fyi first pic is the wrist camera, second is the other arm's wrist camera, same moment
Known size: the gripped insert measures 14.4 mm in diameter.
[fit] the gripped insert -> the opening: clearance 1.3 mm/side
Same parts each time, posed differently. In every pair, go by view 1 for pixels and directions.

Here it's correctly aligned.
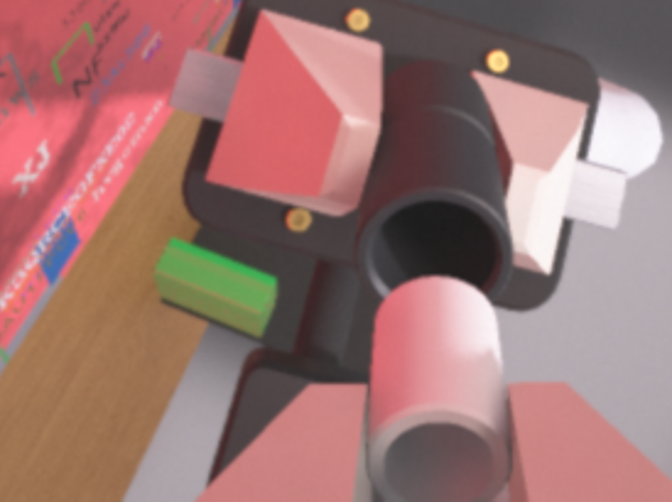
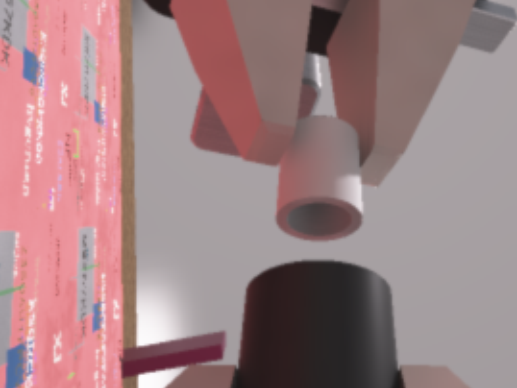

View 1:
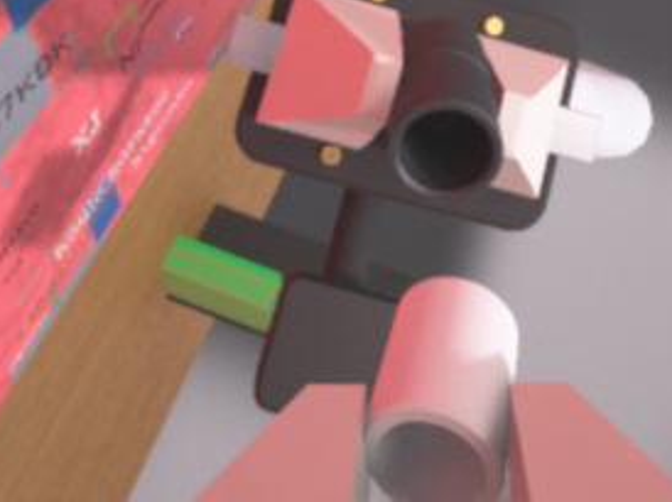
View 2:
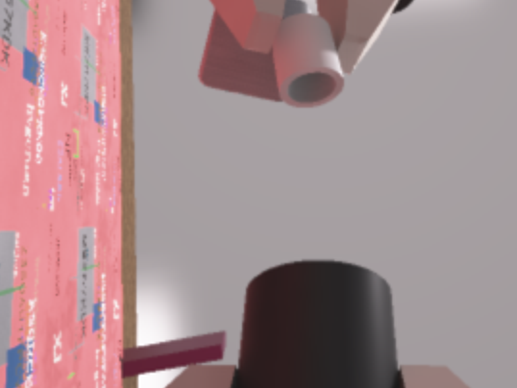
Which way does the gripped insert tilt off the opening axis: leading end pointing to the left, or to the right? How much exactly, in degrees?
12° right
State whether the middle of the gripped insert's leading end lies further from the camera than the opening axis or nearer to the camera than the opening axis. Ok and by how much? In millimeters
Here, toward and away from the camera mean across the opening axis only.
5.7 mm nearer
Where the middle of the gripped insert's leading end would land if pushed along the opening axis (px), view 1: (444, 125)

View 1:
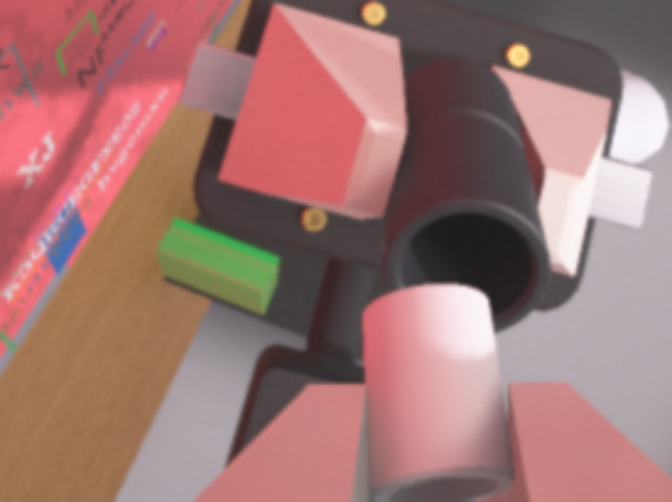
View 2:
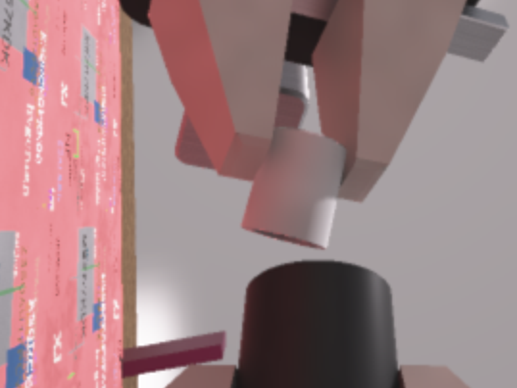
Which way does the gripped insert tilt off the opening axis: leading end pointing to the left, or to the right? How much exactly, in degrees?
5° left
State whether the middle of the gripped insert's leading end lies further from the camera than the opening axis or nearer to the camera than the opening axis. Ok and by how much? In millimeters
2.9 mm nearer
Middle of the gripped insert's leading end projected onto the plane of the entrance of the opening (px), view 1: (425, 255)

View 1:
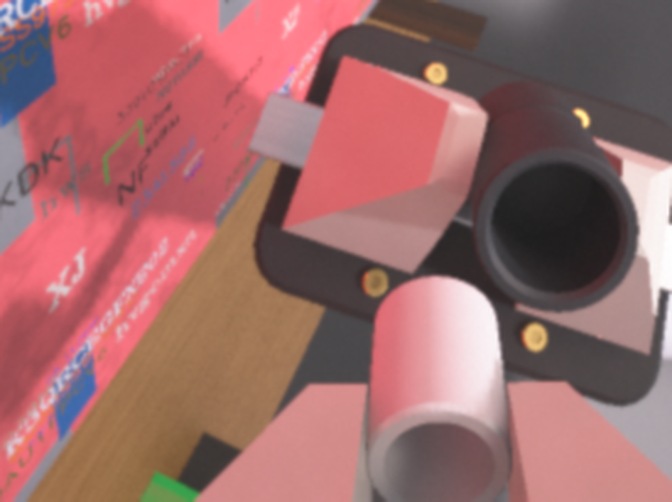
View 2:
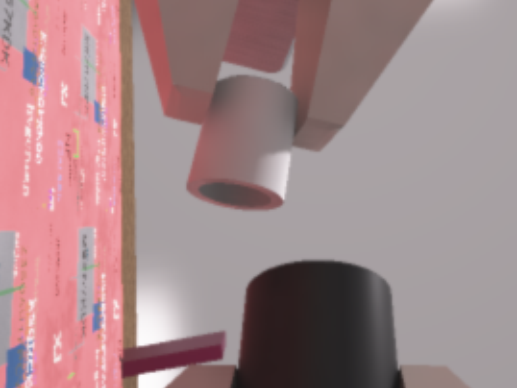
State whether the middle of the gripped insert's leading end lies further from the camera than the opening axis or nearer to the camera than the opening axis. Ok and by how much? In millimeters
5.6 mm further
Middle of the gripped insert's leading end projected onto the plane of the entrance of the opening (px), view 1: (436, 290)
